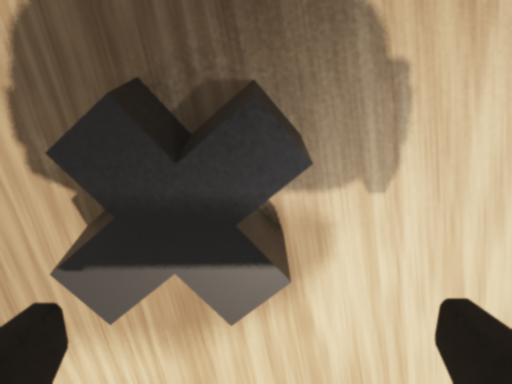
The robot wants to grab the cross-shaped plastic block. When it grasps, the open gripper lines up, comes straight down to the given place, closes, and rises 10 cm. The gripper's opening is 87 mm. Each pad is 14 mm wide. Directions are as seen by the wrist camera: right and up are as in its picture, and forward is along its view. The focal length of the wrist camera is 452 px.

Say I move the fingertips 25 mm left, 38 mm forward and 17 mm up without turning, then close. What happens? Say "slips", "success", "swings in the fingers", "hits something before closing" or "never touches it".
success

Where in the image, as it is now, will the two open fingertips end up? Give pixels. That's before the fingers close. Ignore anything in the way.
[36, 236] and [309, 234]

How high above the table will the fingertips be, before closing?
13 mm
